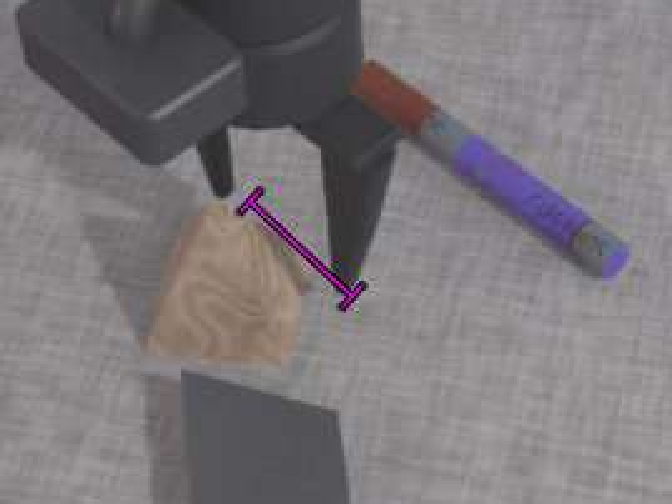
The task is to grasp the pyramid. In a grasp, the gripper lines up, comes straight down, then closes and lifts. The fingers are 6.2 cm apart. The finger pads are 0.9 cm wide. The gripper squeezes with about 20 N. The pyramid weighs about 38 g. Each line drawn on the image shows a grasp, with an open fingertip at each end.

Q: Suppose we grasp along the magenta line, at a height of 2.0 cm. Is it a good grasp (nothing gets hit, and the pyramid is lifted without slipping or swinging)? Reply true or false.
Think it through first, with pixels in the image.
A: Open fingertips: (249, 201) and (352, 296)
Way in: clear.
The fingers overlap it by 0.5 cm from their tips.
They only catch its edge, so the first finger pushes it aside.
Answer: false
